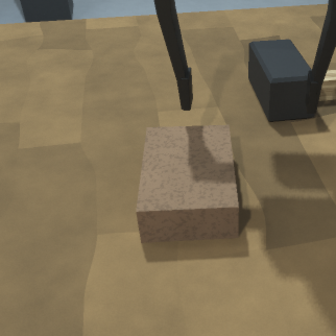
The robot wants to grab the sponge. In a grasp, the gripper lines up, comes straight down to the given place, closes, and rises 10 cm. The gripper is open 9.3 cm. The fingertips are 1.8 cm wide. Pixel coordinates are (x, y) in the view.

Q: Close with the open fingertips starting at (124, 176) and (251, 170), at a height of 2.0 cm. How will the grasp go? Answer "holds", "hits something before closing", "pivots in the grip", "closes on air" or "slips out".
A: holds
